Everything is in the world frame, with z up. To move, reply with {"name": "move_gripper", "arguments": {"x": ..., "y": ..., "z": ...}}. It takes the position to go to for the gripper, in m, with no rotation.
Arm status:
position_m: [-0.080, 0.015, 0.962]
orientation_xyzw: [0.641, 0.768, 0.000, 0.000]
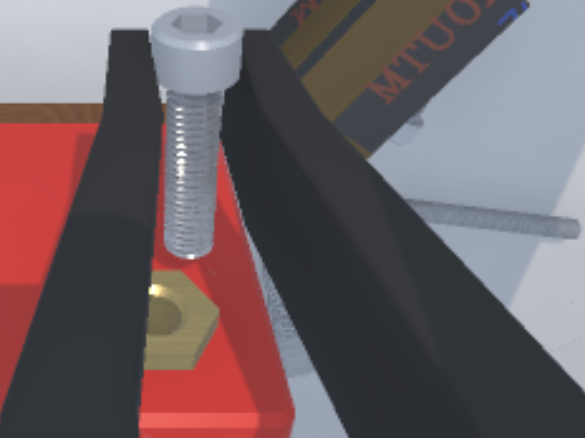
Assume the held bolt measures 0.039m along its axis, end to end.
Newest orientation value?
[0.641, 0.768, 0.000, 0.000]
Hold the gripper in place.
{"name": "move_gripper", "arguments": {"x": -0.080, "y": 0.015, "z": 0.962}}
